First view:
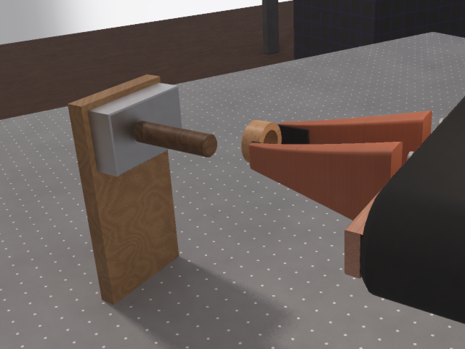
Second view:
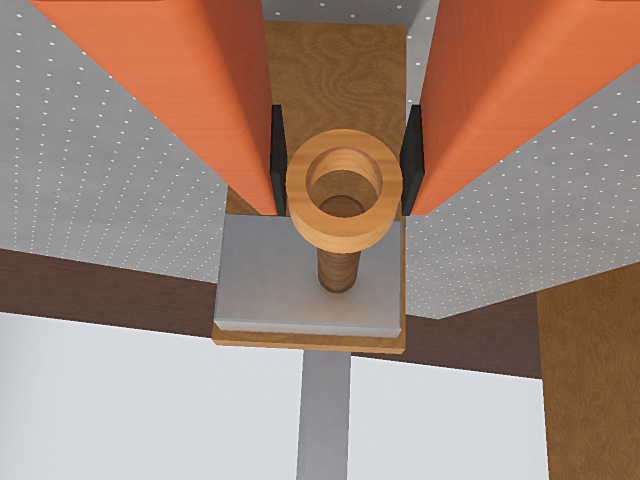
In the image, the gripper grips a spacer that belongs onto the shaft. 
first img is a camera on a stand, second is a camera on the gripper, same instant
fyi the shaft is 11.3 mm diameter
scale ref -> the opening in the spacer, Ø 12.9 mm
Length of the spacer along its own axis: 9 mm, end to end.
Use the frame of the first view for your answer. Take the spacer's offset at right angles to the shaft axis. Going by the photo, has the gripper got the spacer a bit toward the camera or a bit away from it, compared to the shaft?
A bit toward the camera, 2.8 mm.
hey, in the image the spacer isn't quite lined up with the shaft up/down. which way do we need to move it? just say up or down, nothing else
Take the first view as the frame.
down
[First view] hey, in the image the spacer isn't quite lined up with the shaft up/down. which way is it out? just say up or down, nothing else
up
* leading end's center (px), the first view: (252, 141)
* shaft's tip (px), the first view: (211, 146)
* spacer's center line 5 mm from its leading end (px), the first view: (262, 142)
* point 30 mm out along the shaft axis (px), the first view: (265, 157)
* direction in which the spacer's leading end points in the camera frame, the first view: [-0.82, -0.17, 0.55]
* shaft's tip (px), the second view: (341, 216)
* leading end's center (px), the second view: (342, 202)
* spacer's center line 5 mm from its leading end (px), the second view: (343, 191)
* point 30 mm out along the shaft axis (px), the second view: (345, 152)
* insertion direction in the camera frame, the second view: [0.00, 0.32, 0.95]
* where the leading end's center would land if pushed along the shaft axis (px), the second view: (339, 244)
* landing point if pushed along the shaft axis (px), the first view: (210, 133)
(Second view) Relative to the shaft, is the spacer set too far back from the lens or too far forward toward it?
Too far forward toward the lens, 6.7 mm.
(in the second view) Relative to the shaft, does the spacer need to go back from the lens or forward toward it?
Back from the lens, 6.7 mm.
